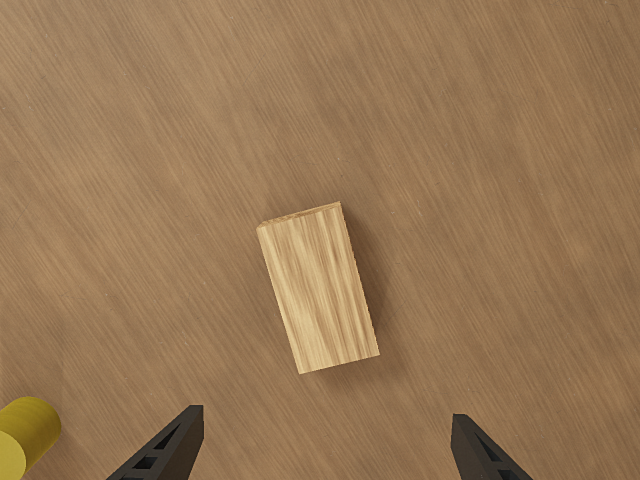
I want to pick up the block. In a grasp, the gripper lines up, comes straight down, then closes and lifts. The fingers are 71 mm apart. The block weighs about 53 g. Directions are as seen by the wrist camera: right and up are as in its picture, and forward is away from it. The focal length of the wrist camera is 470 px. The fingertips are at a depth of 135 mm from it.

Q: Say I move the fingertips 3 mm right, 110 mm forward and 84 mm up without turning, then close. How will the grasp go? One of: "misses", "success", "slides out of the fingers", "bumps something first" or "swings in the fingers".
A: misses
